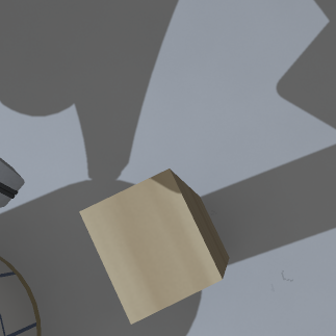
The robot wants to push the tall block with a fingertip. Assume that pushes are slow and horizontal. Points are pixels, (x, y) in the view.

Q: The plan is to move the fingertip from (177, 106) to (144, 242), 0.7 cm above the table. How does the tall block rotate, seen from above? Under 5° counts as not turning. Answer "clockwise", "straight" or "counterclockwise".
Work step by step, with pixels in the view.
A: In the view, it goes mostly down.
The center of mass is at (176, 241). Projected to the push's height, it's at (188, 239).
The push's line passes left of the center of mass.
Pushing down, left of the center of mass, turns it counterclockwise.
Answer: counterclockwise
